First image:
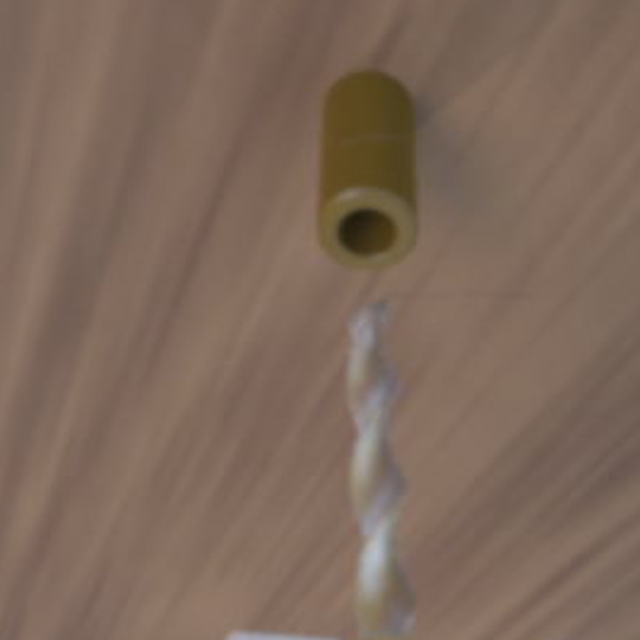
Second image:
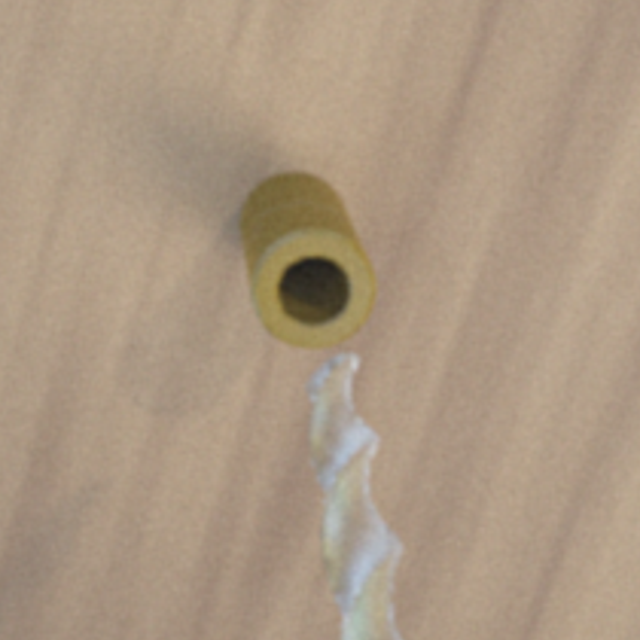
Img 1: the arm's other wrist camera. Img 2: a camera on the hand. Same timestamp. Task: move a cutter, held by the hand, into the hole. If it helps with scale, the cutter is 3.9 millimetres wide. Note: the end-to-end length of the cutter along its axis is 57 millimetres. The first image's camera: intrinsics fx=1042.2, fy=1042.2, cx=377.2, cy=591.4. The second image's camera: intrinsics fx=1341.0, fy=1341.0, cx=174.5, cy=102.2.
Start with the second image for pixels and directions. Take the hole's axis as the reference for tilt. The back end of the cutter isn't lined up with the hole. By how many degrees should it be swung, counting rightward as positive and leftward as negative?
+3°

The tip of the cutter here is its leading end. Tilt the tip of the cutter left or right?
Left

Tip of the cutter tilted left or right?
Right

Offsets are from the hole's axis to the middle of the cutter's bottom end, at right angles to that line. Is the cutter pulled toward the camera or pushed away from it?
pushed

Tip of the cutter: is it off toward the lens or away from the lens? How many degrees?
Toward the lens, 4°
